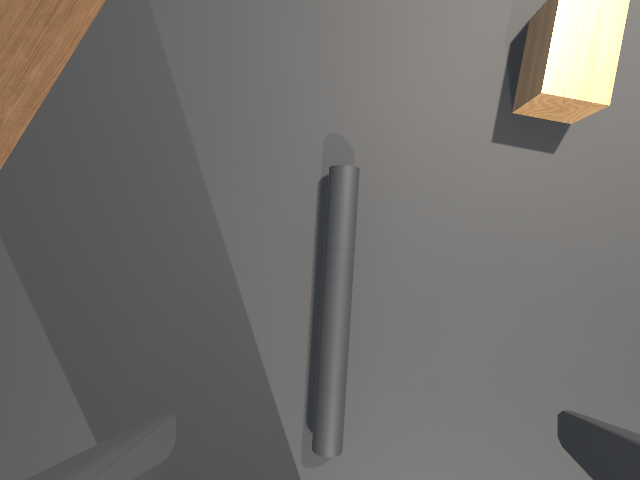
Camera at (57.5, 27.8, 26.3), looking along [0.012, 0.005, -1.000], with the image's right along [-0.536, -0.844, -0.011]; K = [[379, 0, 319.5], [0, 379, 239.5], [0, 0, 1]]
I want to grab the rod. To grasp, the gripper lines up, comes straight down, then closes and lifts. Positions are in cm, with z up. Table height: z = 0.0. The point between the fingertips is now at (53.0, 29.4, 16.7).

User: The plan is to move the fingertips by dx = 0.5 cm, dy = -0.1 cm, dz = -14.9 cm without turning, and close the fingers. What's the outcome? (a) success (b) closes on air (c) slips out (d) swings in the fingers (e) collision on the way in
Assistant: c

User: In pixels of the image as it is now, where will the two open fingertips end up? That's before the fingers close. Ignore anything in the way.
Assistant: (263, 307) and (412, 305)

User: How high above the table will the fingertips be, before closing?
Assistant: 1.8 cm

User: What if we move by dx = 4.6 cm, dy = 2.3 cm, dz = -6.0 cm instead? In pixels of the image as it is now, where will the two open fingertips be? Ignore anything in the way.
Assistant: (125, 292) and (358, 290)

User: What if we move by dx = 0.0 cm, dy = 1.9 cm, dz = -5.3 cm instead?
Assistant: (188, 387) and (433, 385)
